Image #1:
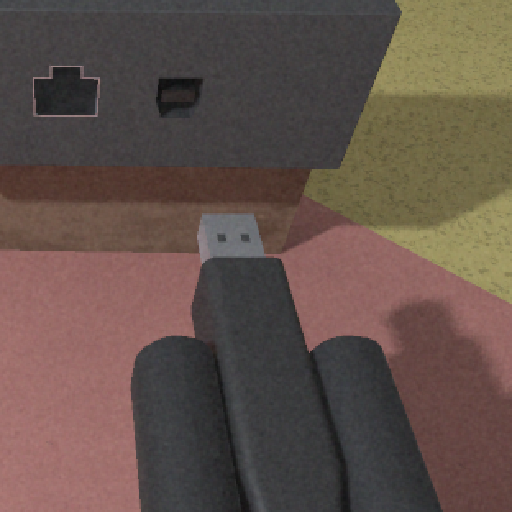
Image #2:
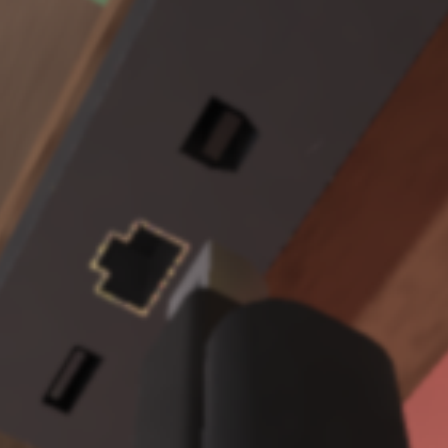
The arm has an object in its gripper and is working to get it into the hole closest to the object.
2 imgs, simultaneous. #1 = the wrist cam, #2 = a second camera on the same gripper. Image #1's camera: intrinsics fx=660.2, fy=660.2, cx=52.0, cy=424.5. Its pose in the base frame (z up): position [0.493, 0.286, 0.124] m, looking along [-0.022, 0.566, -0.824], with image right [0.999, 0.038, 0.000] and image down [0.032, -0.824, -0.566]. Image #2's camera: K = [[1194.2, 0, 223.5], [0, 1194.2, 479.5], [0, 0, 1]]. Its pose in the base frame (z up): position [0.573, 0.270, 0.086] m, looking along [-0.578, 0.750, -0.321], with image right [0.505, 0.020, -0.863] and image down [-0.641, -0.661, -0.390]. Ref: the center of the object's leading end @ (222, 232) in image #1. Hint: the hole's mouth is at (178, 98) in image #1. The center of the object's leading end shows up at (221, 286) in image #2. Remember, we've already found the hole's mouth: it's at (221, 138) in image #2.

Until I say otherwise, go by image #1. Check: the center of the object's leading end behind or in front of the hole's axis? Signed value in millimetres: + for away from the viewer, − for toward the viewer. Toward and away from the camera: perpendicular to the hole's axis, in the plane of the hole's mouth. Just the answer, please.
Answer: -0.3
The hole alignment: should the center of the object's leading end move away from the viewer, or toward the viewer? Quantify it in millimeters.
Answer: 0.3 mm away
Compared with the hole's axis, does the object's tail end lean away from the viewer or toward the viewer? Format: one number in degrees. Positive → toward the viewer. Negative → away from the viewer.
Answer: 0
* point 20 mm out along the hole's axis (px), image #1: (188, 159)
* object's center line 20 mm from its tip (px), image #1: (243, 325)
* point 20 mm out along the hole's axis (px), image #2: (219, 214)
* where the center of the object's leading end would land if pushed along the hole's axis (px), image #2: (225, 112)
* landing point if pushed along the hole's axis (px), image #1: (196, 91)
